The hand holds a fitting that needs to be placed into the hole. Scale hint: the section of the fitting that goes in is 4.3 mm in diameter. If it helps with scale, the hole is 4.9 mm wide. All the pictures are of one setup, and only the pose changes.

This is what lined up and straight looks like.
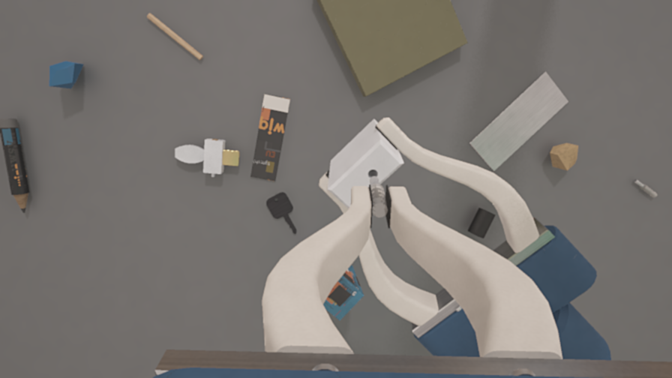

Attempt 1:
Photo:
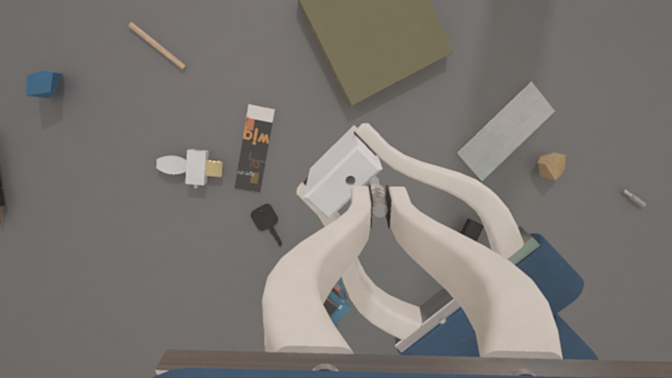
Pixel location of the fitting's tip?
[374, 180]
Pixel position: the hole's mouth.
[350, 180]
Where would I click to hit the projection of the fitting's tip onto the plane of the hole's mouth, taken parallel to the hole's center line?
[374, 180]

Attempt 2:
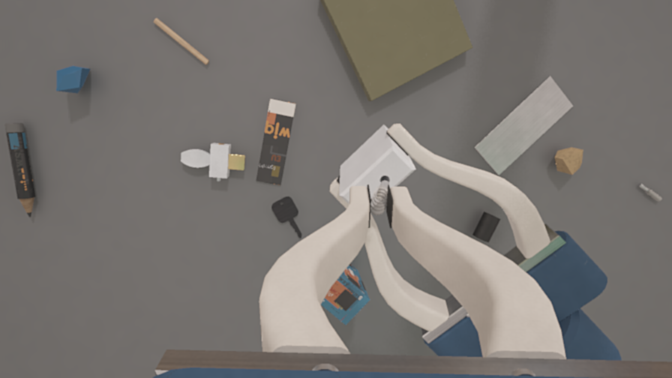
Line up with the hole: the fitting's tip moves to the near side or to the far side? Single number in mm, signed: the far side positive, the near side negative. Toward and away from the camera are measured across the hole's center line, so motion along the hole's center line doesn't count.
1.1
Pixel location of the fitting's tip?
[385, 184]
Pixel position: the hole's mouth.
[384, 180]
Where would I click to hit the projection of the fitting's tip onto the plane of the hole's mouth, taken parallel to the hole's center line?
[383, 178]

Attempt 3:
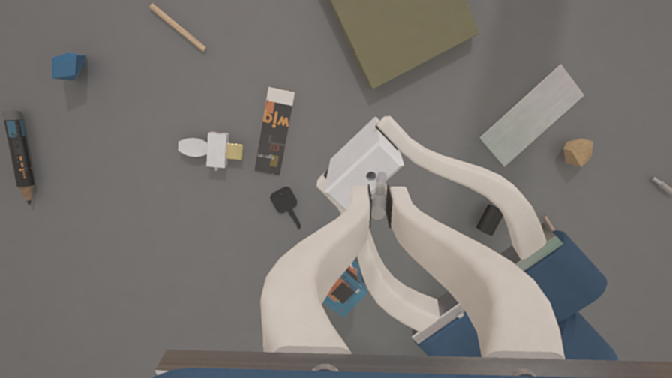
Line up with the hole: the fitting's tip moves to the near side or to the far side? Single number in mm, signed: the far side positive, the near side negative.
0.0
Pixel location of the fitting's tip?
[382, 175]
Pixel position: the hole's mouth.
[371, 176]
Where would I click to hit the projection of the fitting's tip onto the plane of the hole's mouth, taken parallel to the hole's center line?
[381, 175]

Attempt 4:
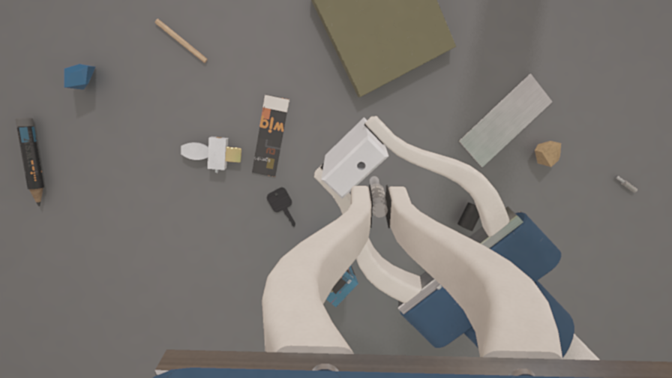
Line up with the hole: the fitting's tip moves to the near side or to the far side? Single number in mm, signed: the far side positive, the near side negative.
3.8
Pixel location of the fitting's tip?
[374, 180]
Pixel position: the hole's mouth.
[361, 165]
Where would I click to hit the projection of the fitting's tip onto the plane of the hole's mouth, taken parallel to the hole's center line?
[369, 158]

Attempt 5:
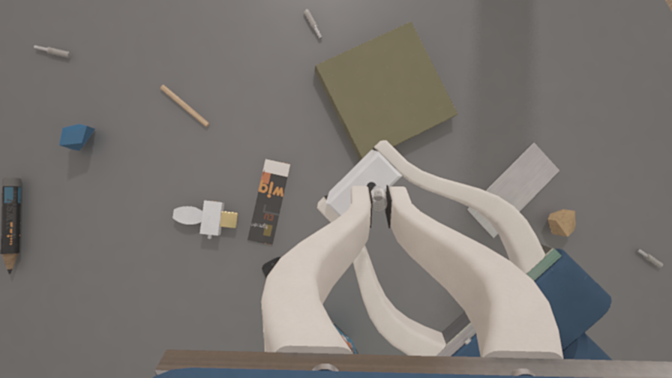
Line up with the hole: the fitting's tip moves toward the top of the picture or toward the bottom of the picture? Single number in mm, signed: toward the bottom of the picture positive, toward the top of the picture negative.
-0.8
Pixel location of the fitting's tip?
[377, 190]
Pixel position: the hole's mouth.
[371, 186]
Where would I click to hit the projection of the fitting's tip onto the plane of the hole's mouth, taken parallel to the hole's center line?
[376, 188]
